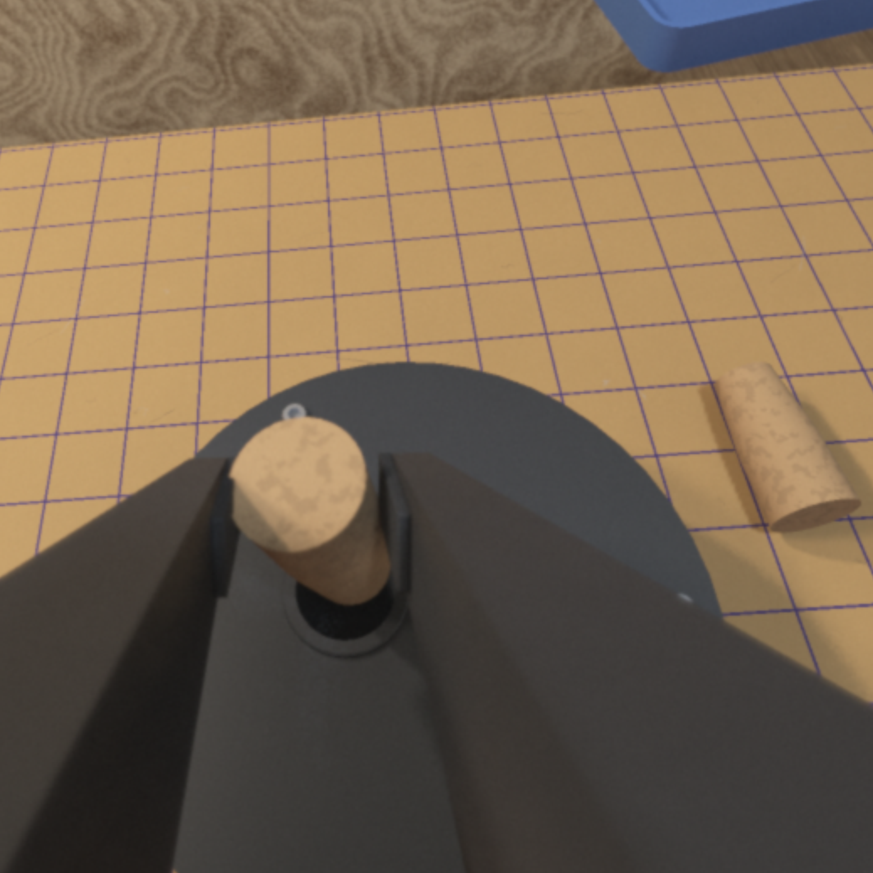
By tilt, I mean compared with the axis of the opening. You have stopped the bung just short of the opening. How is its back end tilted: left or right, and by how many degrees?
Left, 8°
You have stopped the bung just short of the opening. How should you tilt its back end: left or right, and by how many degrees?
Right, 8°
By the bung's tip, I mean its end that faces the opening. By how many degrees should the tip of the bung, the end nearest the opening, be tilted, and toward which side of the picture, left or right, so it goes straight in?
8° to the left
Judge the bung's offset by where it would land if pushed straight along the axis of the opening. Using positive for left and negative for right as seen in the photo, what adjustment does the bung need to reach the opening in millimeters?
+2.0 mm
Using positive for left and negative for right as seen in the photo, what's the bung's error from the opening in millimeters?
-2.0 mm
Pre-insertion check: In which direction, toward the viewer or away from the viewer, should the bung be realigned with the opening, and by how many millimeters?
Toward the viewer, 0.8 mm
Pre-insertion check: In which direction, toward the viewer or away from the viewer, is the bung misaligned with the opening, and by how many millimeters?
Away from the viewer, 0.8 mm
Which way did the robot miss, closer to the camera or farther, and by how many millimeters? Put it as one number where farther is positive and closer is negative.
+0.8 mm
